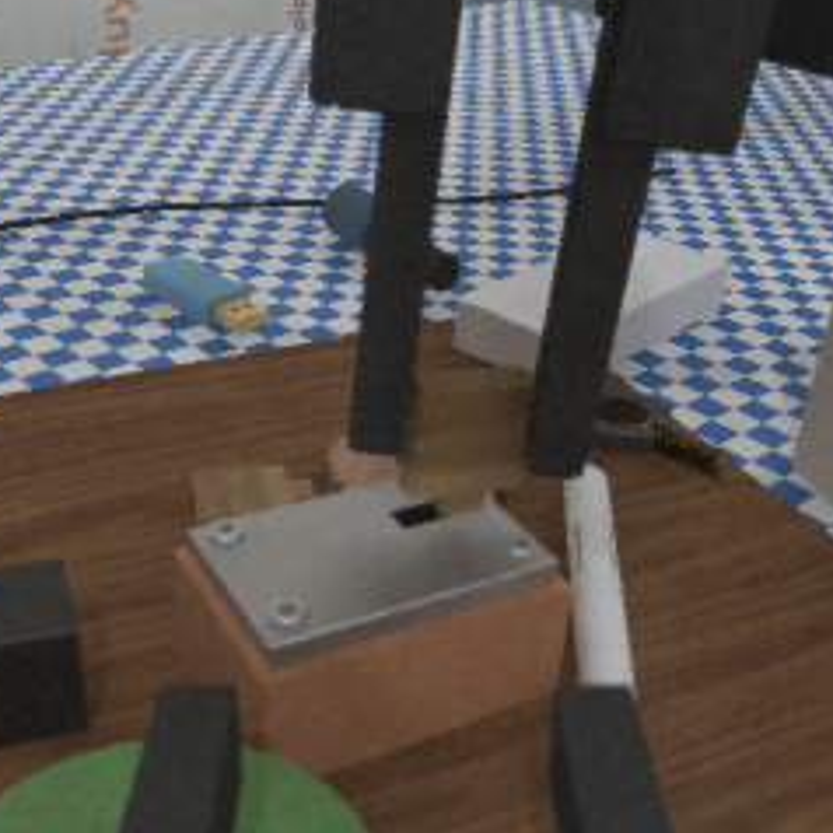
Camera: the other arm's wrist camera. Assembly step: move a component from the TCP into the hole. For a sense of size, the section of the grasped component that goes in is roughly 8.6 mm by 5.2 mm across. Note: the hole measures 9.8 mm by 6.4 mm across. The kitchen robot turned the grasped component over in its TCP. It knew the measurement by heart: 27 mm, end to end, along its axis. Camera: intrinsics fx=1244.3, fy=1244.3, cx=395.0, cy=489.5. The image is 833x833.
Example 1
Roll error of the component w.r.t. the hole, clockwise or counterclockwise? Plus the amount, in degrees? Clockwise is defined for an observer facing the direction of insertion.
Unclear from this view: somewhere between 13° clockwise and 20° counterclockwise. A closer look or another angle would help.

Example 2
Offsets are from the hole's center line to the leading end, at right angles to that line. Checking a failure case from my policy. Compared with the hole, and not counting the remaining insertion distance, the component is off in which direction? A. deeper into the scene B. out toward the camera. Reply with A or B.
B

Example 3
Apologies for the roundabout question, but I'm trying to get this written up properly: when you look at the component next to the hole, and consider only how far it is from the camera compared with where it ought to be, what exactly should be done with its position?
Move it farther from the camera

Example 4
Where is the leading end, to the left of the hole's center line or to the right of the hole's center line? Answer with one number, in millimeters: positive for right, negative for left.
7

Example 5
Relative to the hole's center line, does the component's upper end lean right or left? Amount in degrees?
3° right

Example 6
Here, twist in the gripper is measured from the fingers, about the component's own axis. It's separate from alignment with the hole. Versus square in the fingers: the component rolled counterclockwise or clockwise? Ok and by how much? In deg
Hard to tell from this view: probably between 1° clockwise and 33° counterclockwise. A closer look or another angle would help.

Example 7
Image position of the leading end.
[455, 506]

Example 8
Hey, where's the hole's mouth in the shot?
[418, 514]

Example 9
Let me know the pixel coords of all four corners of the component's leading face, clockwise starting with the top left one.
[430, 501], [470, 496], [480, 511], [440, 515]

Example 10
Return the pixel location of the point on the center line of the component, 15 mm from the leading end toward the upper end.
[467, 437]

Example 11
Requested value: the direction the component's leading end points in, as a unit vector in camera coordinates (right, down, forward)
[-0.11, 0.83, 0.55]

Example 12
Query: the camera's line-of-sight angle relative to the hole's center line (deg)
56

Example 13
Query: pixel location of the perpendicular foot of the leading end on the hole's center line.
[420, 496]

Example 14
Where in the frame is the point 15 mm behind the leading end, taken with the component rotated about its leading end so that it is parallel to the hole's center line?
[462, 437]

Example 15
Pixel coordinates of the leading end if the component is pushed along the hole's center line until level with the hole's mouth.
[454, 523]

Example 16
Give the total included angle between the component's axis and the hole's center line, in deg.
3

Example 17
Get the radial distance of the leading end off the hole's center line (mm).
7
